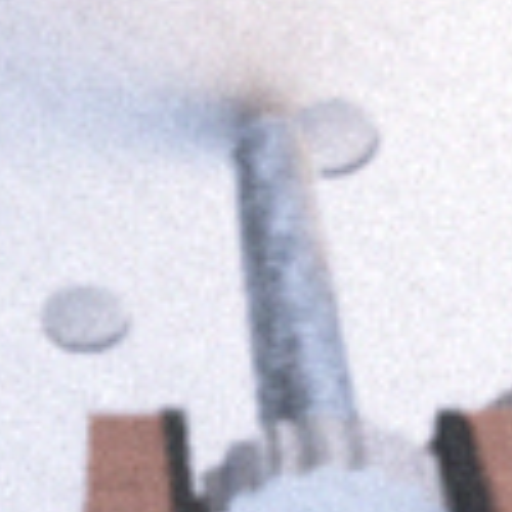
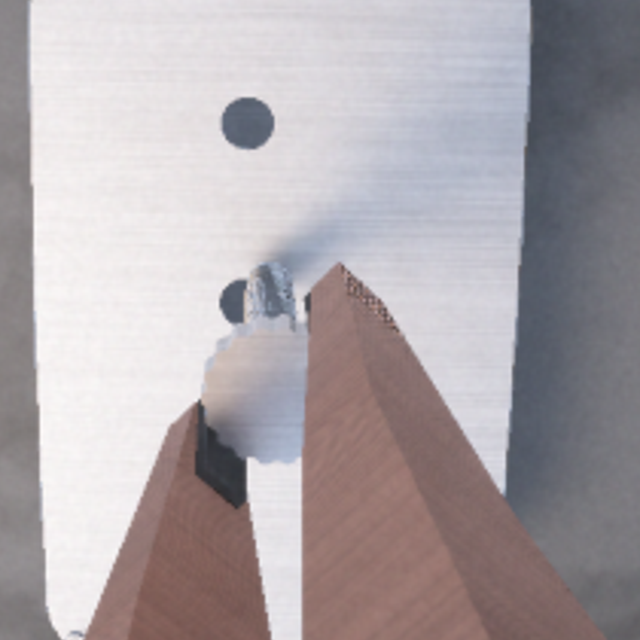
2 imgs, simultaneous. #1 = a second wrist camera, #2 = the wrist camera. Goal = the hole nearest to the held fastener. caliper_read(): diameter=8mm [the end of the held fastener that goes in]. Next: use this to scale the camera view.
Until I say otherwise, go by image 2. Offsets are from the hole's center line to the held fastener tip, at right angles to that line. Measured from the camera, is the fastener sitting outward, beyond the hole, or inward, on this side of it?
Inward

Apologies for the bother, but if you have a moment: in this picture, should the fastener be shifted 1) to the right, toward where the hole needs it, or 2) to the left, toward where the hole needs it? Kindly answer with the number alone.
2

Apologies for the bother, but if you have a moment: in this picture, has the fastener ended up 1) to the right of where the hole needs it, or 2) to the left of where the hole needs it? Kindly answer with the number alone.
1

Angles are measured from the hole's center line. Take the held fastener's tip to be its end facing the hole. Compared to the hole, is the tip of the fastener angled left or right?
Left.

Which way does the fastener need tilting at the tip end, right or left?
Right

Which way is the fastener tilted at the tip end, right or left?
Left
